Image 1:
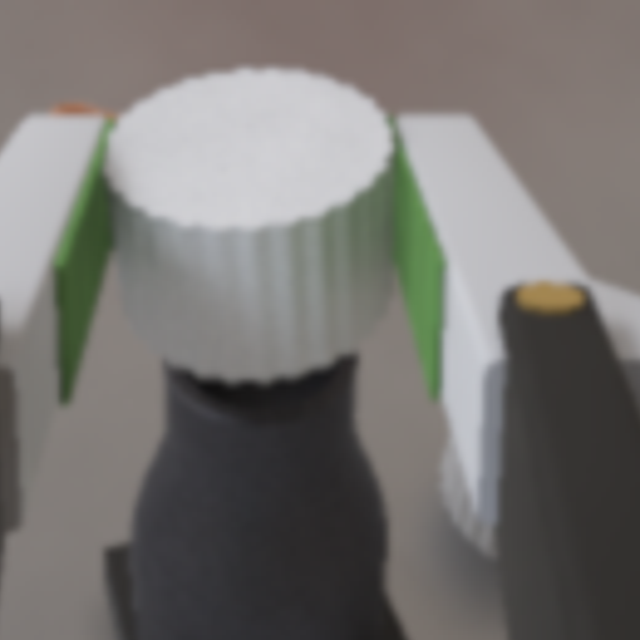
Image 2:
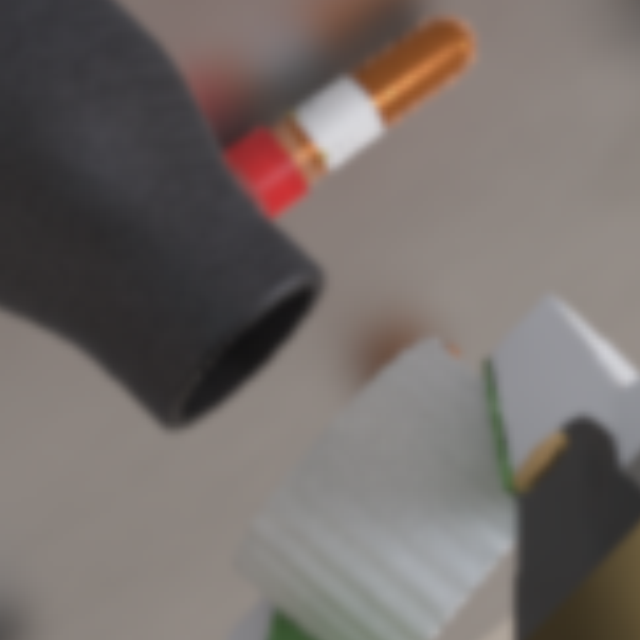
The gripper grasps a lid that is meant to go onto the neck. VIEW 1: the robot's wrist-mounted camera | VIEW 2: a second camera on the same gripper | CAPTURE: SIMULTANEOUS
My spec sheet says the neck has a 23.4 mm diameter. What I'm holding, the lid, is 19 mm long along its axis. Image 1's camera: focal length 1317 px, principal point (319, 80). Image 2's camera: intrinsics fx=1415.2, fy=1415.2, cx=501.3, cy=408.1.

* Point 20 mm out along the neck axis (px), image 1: (261, 216)
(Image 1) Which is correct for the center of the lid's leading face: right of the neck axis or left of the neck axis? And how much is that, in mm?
Left, 0.3 mm
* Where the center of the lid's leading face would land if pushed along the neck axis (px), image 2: (233, 353)
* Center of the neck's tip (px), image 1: (261, 352)
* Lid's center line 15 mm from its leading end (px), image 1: (250, 174)
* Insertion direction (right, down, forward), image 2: [-0.72, -0.69, 0.06]
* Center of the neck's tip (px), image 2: (248, 353)
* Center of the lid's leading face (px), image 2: (335, 452)
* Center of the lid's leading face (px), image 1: (259, 286)
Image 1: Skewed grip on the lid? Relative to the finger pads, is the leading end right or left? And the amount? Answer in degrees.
Right, 4°
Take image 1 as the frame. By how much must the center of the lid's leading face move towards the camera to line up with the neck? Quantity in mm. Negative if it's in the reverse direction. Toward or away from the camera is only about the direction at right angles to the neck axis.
-5.2
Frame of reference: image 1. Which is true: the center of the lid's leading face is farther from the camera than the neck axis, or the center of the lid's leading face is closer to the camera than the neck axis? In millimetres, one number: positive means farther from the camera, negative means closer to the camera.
-5.2
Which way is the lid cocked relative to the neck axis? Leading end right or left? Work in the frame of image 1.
Right
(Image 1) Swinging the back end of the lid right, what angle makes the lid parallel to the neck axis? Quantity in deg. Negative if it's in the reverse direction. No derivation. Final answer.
4
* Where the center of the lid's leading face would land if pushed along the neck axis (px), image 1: (258, 383)
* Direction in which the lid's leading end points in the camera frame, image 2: [-0.76, -0.64, 0.07]
